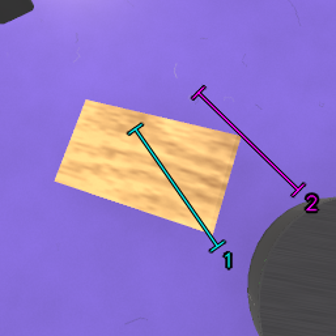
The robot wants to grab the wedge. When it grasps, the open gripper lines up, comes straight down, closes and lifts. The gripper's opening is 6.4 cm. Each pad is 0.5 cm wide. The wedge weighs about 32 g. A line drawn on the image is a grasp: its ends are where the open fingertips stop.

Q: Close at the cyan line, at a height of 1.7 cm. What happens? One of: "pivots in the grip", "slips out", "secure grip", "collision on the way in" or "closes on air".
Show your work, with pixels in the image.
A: Open fingertips: [135, 129] and [217, 246]
Way in: clear.
The fingers overlap it by 1.0 cm from their tips.
They meet a corner or a slope.
That's too steep for friction to hold.
Answer: slips out
